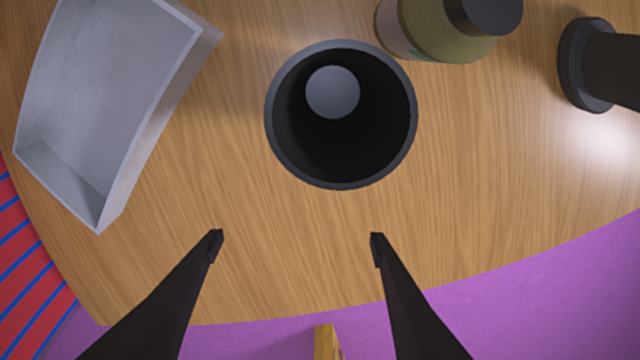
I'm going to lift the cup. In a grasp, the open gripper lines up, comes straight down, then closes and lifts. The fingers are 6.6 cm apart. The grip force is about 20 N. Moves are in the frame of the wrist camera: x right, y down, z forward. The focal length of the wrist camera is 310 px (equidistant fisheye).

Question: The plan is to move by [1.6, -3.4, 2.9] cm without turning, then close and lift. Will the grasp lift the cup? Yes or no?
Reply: No

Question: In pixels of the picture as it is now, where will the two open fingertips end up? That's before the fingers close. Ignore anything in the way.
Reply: [268, 162] and [391, 163]

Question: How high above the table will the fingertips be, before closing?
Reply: 6.9 cm

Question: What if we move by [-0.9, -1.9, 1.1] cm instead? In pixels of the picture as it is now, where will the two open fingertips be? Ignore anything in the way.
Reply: [212, 190] and [346, 192]

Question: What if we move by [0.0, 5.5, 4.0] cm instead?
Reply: [248, 309] and [356, 311]

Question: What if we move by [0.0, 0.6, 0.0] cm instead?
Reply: [224, 246] and [369, 249]

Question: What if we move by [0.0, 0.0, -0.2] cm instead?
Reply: [222, 234] and [370, 238]

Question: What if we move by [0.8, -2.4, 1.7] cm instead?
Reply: [248, 180] and [380, 182]

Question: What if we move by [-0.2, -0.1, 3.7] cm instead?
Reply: [240, 220] and [356, 222]

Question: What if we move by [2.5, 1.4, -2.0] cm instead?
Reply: [272, 279] and [436, 277]

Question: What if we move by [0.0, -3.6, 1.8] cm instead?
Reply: [234, 157] and [364, 158]
